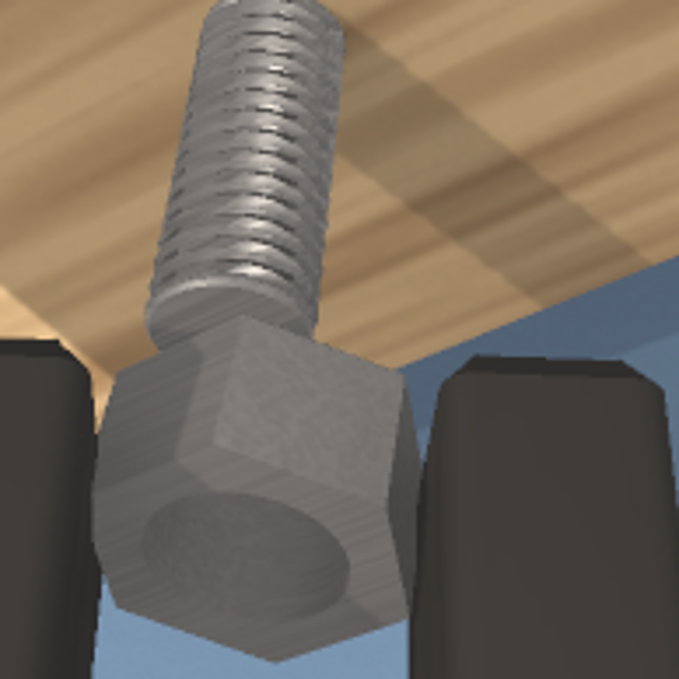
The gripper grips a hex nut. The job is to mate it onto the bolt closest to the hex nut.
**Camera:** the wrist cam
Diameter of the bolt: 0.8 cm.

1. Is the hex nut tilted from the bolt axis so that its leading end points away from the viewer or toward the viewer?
away
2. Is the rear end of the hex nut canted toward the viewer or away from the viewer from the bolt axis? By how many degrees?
toward, 6°
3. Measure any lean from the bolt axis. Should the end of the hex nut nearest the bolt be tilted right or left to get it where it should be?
left
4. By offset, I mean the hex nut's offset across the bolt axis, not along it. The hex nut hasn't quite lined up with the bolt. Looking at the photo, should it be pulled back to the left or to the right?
It should be pulled back to the left.
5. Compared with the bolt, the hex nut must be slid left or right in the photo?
Left
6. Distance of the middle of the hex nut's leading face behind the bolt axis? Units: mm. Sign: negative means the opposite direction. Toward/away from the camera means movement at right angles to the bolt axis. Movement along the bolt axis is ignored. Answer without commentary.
1.5
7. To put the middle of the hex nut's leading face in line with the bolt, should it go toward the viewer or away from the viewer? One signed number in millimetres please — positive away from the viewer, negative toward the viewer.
-1.5
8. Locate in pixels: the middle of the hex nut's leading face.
(274, 424)
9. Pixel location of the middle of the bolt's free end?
(228, 334)
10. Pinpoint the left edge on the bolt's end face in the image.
(144, 323)
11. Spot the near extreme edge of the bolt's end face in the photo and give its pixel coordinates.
(234, 283)
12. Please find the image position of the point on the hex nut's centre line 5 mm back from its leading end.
(253, 521)
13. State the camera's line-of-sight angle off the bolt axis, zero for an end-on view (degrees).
56°
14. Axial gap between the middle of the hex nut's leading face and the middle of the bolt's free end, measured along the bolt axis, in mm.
3.3 mm
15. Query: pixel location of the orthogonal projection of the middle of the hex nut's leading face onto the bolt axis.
(219, 397)
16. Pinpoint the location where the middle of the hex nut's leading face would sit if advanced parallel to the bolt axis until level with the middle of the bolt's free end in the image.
(282, 360)
